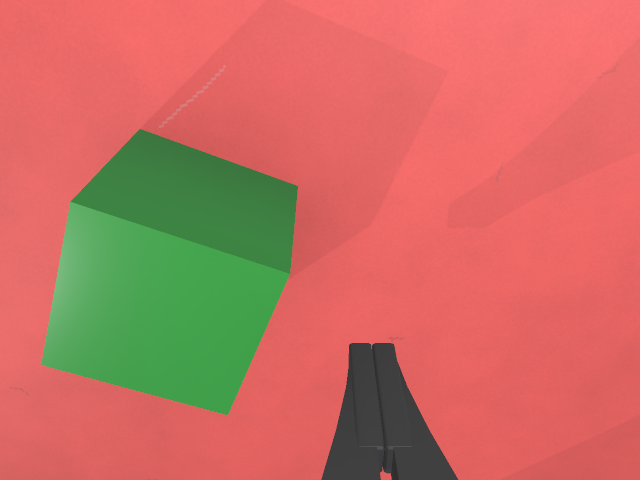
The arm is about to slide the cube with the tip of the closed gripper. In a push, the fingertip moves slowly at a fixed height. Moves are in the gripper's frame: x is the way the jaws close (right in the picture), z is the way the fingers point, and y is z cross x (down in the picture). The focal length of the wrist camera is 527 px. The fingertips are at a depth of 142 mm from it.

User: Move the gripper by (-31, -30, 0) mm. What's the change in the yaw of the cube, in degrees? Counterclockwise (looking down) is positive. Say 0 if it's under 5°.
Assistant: 24
